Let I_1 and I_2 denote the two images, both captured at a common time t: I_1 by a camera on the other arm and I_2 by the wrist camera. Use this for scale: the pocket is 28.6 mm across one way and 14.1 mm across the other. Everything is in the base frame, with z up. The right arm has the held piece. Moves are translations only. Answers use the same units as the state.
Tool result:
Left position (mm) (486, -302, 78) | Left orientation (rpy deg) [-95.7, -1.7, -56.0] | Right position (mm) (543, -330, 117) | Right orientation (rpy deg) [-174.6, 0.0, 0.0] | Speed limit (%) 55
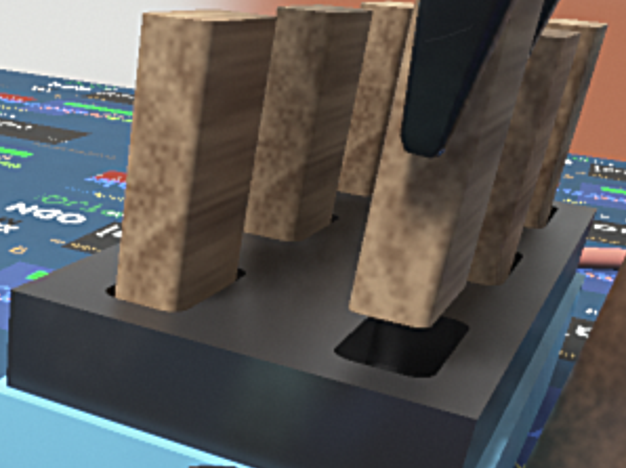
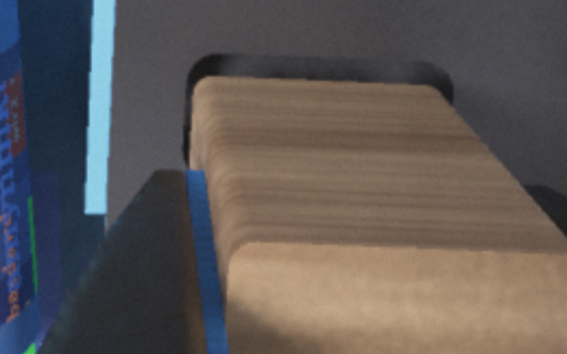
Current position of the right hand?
(543, -330, 117)
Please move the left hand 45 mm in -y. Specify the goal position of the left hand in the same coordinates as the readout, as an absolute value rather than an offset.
(486, -347, 78)
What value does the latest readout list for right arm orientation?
[-174.6, 0.0, 0.0]
